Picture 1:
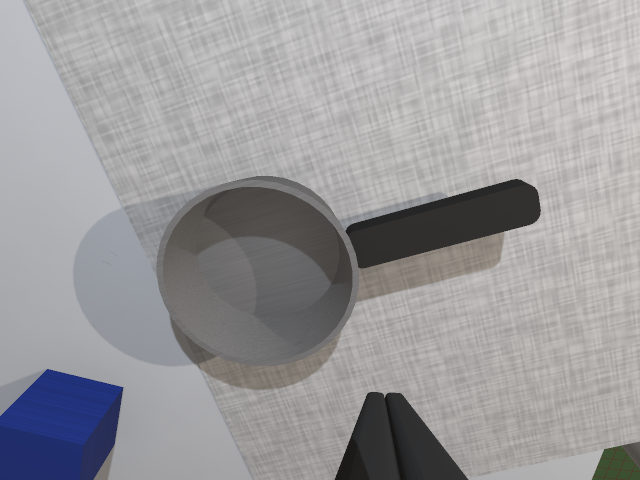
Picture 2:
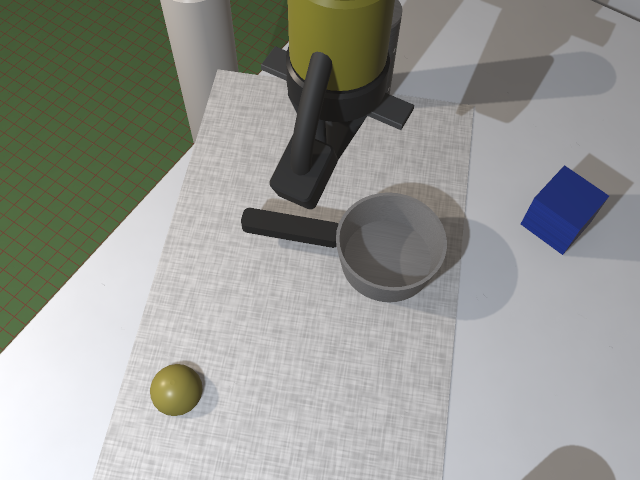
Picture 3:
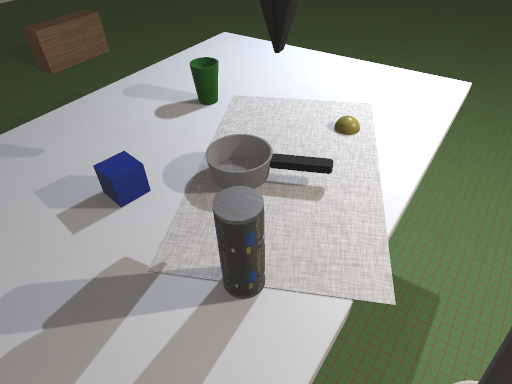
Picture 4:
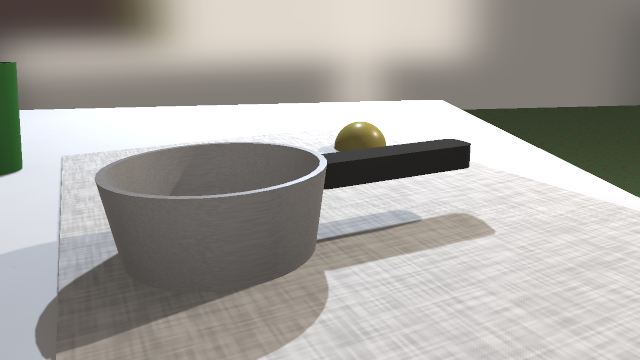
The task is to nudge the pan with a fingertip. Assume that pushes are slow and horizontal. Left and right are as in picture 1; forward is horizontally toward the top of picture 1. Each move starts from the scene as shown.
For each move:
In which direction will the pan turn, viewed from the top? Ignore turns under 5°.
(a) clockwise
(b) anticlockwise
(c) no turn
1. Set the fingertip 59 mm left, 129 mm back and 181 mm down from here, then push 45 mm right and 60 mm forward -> b
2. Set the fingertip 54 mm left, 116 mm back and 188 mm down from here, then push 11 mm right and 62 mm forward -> c
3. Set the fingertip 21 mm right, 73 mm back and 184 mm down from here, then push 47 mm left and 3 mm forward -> a
